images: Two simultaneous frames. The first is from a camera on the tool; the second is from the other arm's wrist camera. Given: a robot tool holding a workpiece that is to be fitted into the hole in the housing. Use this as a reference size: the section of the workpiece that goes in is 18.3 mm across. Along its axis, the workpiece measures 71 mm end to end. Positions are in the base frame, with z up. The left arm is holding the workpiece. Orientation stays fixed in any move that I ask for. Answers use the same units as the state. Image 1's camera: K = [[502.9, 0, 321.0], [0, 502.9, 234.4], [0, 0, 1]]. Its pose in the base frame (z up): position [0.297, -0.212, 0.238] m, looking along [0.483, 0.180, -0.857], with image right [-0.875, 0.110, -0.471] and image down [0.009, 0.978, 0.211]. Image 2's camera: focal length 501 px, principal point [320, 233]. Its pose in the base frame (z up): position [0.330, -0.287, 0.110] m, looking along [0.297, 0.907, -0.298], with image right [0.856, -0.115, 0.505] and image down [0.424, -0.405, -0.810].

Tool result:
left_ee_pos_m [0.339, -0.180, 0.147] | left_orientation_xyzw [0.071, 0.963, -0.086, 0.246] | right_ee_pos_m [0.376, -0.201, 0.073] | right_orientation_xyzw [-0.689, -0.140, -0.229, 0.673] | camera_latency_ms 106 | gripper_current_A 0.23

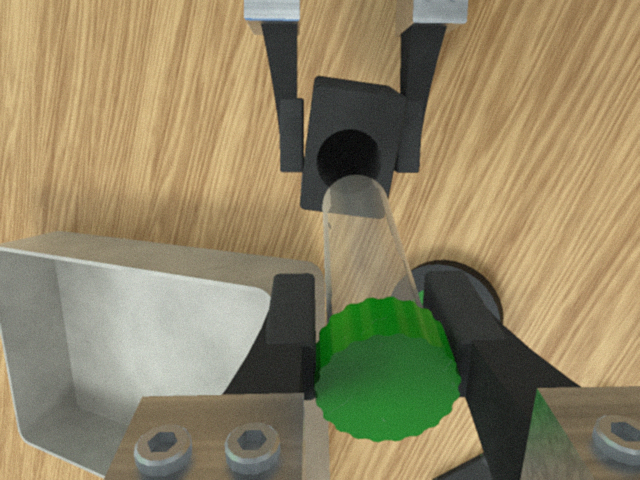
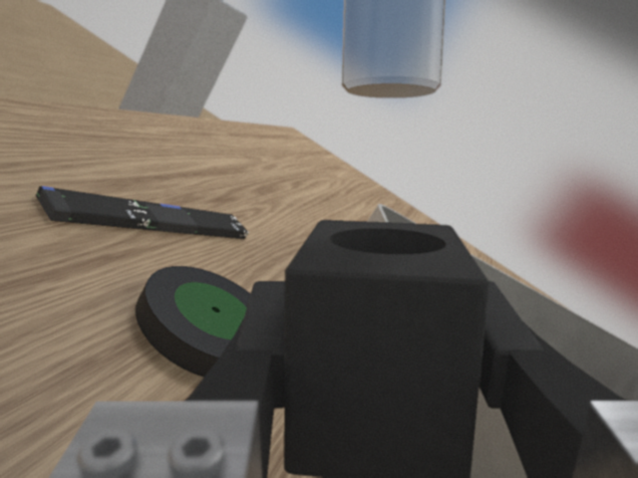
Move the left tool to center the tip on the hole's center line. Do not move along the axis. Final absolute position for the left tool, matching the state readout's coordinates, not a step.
[0.338, -0.185, 0.148]
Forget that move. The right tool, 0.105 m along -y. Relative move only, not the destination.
[0.000, -0.105, 0.000]
